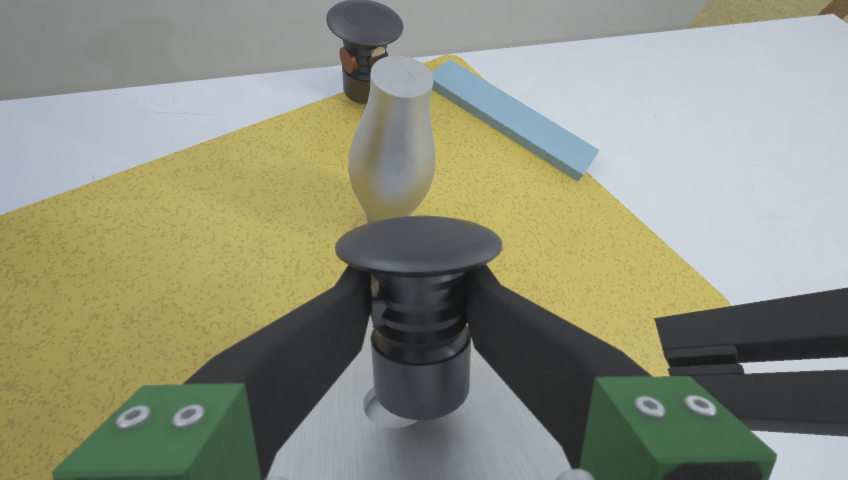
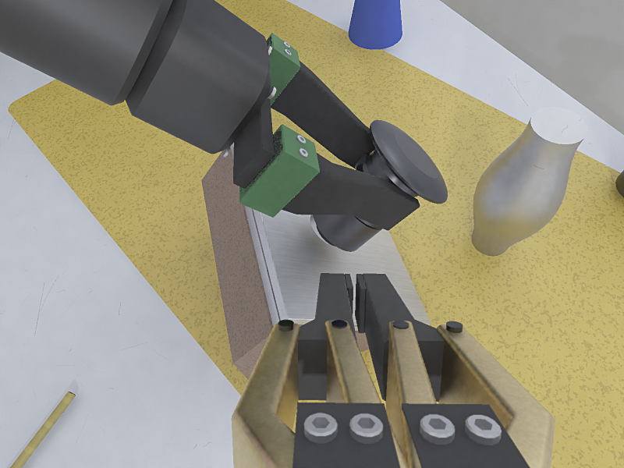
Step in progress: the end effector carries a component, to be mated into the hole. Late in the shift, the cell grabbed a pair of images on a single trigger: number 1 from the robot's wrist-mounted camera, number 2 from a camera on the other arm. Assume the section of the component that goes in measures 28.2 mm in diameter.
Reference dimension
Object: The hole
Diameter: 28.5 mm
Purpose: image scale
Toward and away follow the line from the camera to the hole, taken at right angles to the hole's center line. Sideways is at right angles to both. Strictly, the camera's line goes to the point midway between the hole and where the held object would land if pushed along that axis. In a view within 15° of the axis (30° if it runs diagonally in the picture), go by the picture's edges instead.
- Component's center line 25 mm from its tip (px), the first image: x=421, y=344
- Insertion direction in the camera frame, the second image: [-0.61, 0.57, 0.56]
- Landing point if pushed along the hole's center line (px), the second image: x=322, y=238
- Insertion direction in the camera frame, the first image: [0.00, 0.95, 0.32]

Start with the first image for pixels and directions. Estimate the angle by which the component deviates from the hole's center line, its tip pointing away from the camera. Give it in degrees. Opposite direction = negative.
-1

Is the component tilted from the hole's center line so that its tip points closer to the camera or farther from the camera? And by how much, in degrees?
1° closer
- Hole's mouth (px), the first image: x=396, y=400
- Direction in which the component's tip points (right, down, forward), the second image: [-0.62, 0.57, 0.54]
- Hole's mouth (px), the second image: x=327, y=228
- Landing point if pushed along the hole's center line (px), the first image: x=422, y=410
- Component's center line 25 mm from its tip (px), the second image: x=356, y=208
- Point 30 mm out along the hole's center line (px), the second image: x=357, y=200
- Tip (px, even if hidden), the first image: x=422, y=396

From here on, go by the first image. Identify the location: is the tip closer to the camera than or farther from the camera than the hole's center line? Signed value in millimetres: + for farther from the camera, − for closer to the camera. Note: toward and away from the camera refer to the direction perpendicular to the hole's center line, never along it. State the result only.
-6.1

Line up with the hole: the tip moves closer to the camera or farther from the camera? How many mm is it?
6.1 mm farther
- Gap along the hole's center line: 7.3 mm
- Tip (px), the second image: x=329, y=232

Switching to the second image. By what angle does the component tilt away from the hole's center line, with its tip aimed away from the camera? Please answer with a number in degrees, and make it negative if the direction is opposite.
-1

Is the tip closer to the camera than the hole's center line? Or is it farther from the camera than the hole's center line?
Closer

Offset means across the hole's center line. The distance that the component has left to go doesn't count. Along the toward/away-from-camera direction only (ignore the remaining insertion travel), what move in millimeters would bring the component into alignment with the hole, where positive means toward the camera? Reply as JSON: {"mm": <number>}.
{"mm": -12.1}
